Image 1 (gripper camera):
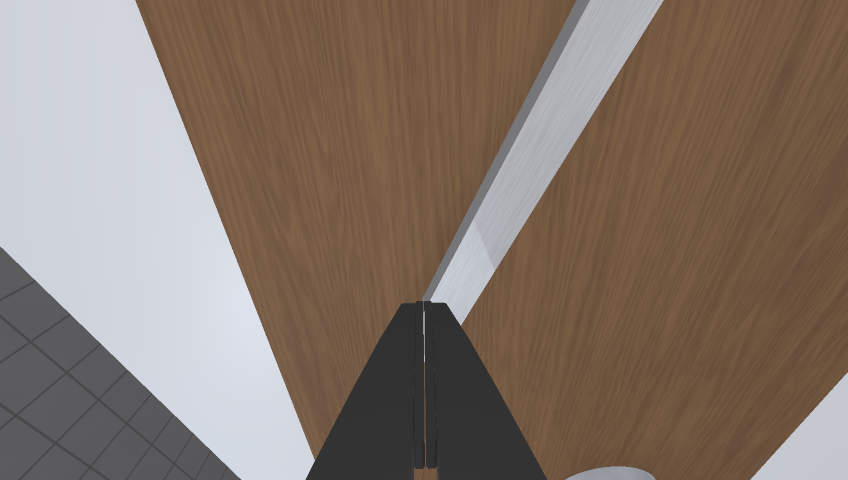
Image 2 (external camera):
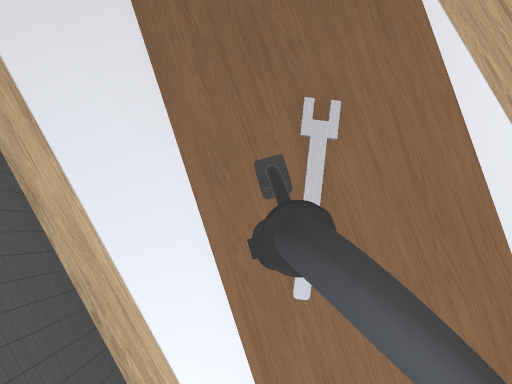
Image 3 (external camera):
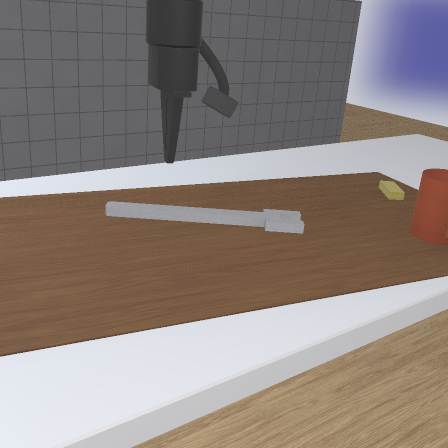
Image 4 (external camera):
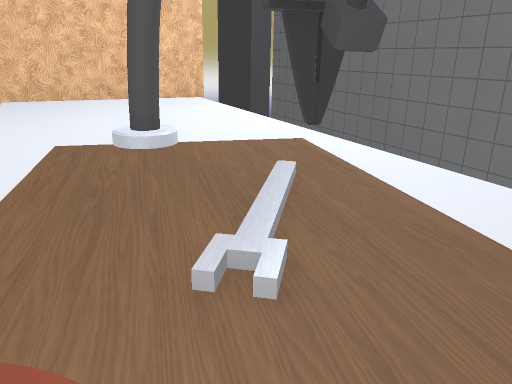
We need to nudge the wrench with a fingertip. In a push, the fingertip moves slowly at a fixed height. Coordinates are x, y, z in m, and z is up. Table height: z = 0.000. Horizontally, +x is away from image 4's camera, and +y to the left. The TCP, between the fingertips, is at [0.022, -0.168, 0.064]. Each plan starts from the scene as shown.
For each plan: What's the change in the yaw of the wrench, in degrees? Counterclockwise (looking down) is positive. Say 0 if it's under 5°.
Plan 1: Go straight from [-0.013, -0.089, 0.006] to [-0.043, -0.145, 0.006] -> 0
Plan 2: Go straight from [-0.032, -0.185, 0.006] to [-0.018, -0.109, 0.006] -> 20
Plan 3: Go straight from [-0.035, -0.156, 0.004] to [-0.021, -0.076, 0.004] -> 23
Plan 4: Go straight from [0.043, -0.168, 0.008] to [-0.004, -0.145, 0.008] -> 0
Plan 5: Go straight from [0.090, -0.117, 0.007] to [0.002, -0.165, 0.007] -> -22
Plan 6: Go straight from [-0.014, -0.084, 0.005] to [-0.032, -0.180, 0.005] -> -31
